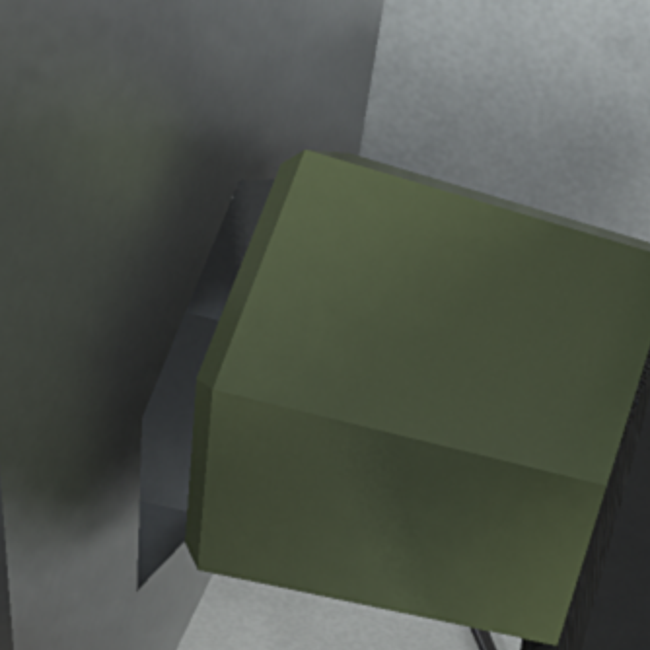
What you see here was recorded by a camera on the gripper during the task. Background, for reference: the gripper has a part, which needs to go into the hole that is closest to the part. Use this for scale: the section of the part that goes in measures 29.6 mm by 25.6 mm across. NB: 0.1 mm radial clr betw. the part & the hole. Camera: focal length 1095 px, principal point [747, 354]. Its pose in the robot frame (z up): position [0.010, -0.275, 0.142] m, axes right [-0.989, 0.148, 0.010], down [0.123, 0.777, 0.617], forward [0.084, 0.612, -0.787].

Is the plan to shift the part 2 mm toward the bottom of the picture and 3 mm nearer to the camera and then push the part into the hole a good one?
No. That move goes the wrong way. Move the part 2 mm toward the bottom of the picture and 3 mm further from the camera. Then push it straight in.

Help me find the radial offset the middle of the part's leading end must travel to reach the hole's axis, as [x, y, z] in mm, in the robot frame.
[1.9, 3.4, -0.7]

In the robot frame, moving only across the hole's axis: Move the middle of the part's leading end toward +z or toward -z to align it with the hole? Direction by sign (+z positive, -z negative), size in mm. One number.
-1

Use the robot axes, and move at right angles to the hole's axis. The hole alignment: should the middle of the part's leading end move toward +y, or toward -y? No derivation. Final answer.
+y

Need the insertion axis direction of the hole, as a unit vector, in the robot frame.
[0.88, -0.48, 0.00]
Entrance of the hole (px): [222, 368]
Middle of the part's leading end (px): [260, 339]
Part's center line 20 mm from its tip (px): [565, 417]
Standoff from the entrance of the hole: 2 mm
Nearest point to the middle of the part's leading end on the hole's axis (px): [259, 377]
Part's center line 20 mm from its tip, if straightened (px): [565, 417]
